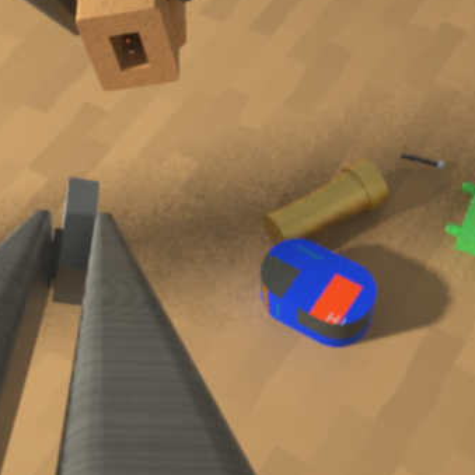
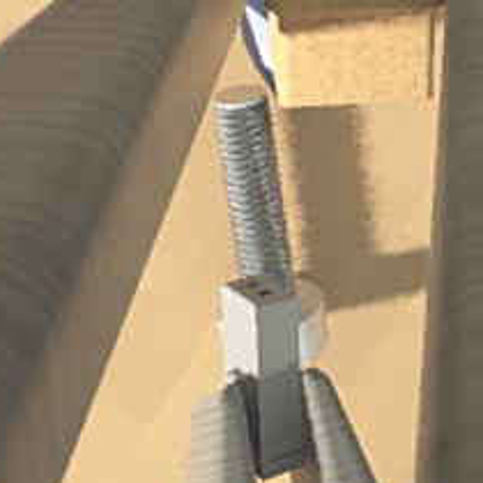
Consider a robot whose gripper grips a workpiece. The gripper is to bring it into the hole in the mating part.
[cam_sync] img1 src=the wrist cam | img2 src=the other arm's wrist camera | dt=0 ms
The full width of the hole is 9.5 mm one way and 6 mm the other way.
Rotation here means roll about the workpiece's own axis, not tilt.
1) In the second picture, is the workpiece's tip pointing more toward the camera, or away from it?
Toward

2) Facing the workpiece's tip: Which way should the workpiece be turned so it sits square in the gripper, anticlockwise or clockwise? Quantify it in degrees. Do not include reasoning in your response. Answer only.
Clockwise, 8°

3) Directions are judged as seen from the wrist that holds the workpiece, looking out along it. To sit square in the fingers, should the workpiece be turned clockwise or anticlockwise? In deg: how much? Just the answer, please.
Anticlockwise, 8°

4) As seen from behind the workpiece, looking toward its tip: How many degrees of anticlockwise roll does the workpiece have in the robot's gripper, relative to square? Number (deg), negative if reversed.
-8
